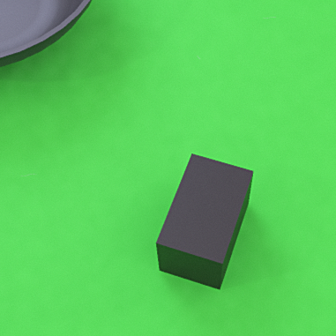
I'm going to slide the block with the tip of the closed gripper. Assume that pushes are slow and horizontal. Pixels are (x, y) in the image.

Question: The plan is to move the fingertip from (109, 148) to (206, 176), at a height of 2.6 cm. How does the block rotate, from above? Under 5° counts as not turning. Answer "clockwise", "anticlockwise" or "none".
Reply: clockwise
